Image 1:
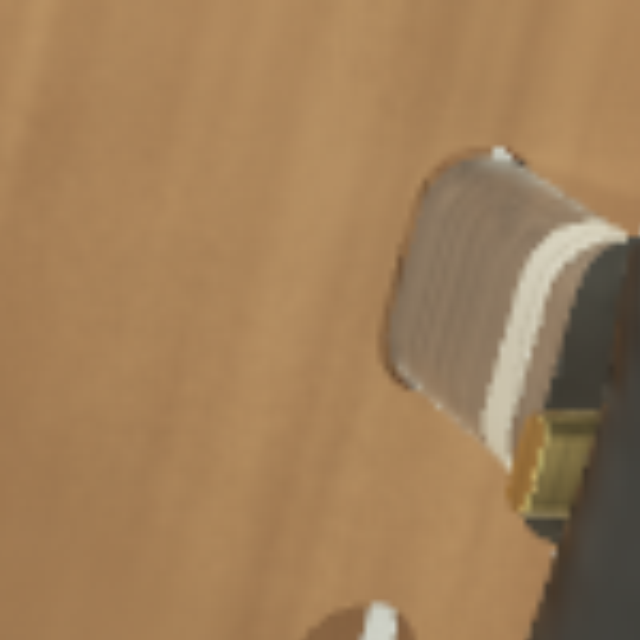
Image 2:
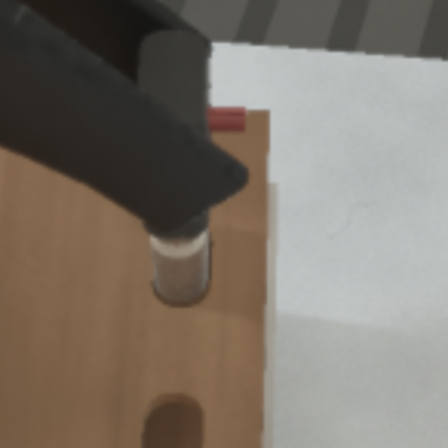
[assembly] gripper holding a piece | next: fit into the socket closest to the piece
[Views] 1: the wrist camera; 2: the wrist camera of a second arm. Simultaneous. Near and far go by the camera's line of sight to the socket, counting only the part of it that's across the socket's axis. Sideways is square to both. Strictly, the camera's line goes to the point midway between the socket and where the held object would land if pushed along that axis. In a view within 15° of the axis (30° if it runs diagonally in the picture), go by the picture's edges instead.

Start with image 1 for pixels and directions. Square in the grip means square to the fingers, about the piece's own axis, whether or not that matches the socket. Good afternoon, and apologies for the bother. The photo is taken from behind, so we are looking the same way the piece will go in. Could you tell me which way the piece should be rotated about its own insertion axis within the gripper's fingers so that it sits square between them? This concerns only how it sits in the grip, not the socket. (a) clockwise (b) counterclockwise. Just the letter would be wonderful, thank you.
b
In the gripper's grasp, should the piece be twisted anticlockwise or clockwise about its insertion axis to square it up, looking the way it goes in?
Anticlockwise
